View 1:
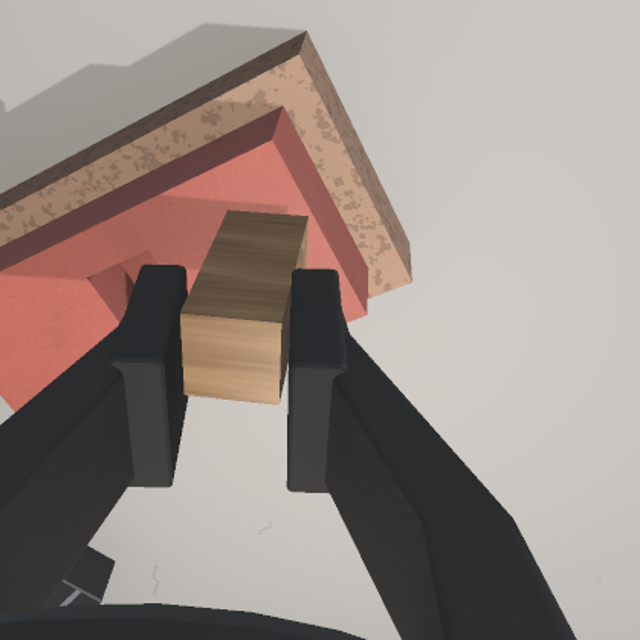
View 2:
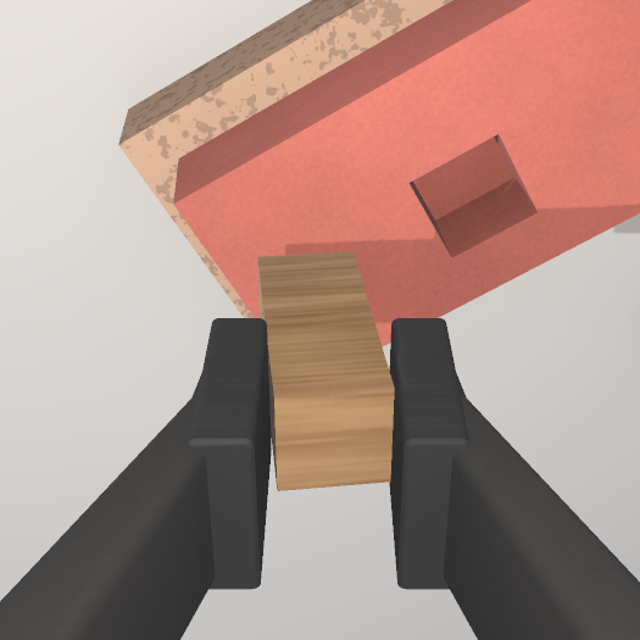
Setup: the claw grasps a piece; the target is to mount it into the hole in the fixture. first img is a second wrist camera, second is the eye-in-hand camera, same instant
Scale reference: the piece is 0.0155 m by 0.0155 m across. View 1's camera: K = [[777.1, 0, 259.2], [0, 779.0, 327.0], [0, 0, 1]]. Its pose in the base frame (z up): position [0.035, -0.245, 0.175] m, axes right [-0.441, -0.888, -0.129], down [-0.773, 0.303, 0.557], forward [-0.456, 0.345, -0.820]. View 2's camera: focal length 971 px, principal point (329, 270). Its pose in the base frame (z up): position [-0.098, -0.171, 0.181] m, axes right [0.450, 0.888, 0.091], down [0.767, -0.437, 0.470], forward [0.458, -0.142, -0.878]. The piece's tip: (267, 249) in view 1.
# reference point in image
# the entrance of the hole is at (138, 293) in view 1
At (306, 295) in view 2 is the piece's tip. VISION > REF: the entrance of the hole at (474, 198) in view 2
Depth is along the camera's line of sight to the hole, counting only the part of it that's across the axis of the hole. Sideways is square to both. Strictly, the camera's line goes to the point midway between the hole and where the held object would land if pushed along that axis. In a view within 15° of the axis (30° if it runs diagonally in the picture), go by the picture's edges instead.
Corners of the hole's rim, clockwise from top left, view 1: (86, 277), (148, 249), (188, 310), (128, 334)
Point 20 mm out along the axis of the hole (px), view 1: (111, 348)
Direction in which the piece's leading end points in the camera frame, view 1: [0.16, -0.54, 0.83]
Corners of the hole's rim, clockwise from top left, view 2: (409, 183), (498, 134), (537, 212), (451, 258)
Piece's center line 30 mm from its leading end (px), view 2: (327, 405)
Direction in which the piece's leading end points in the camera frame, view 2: [-0.12, -0.49, 0.87]
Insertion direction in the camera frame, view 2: [-0.09, -0.47, 0.88]
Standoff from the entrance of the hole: 4 mm
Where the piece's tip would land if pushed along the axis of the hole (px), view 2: (304, 284)
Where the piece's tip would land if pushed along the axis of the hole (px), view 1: (269, 241)

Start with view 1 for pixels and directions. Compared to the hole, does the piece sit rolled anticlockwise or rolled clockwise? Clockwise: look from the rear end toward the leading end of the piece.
Clockwise

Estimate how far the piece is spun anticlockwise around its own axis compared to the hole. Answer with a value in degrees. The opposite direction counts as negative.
-29

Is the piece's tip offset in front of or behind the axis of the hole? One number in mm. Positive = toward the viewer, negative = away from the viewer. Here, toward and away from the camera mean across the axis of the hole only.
23

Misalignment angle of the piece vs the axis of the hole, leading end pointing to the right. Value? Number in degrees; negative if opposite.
2

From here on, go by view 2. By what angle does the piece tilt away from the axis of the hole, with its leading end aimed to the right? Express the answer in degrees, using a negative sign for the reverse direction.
-1
